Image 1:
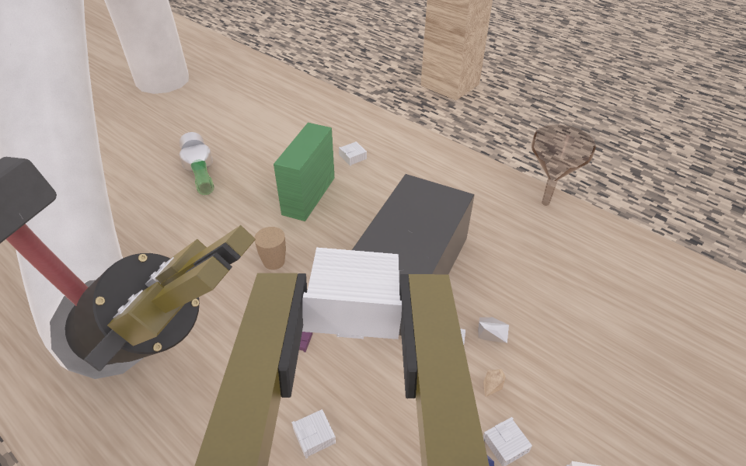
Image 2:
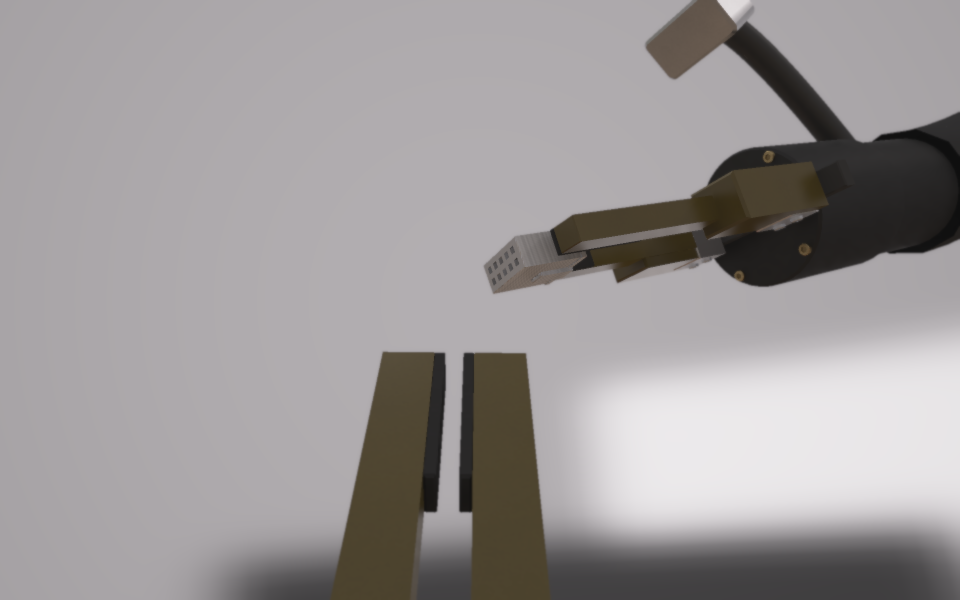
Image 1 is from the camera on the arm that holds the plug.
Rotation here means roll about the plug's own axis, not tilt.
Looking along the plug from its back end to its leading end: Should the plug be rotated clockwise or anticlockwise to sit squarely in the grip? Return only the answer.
Anticlockwise
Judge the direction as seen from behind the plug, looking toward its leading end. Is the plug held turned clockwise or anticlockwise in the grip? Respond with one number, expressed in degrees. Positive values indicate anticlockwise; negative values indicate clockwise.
-4
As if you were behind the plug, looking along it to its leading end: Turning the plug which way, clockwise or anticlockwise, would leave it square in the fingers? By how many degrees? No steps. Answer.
Anticlockwise, 4 deg
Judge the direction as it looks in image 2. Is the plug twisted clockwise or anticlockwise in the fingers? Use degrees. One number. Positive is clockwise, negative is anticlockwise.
-4
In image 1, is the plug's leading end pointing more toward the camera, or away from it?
Away
